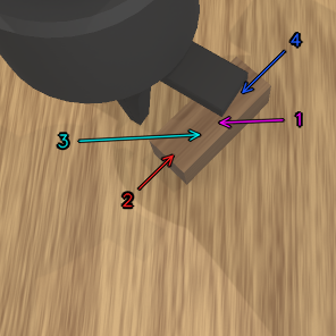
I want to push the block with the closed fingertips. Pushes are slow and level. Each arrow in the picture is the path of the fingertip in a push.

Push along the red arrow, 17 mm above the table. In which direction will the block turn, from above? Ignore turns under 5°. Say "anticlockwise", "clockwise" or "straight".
straight
